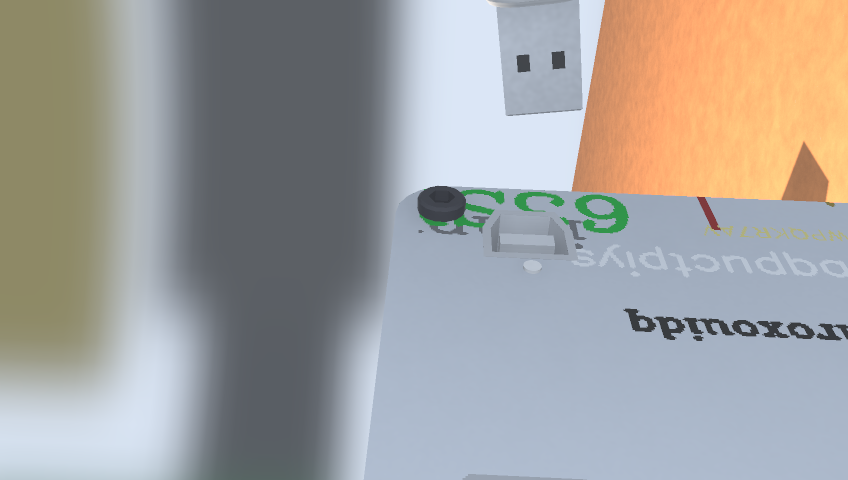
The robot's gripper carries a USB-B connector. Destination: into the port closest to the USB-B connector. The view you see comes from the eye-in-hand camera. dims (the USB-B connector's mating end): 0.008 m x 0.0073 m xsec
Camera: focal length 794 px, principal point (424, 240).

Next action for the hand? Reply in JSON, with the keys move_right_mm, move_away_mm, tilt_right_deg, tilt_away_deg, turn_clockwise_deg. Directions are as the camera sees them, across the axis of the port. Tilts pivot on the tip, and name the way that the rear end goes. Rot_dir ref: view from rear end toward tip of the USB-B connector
{"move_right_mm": 0.1, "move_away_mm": -2.8, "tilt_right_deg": 10, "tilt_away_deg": -2, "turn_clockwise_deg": -4}

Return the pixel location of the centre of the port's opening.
(527, 233)

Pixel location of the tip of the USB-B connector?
(543, 101)

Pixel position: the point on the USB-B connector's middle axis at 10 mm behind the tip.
(538, 9)

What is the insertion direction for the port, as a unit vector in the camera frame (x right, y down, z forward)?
[-0.03, 0.82, 0.57]

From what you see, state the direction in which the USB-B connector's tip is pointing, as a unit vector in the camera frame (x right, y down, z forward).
[0.13, 0.85, 0.51]

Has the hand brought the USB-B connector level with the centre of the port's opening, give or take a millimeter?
no

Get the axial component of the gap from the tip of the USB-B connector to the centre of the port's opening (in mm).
15.6 mm

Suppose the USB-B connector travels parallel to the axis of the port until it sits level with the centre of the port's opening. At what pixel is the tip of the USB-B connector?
(528, 221)
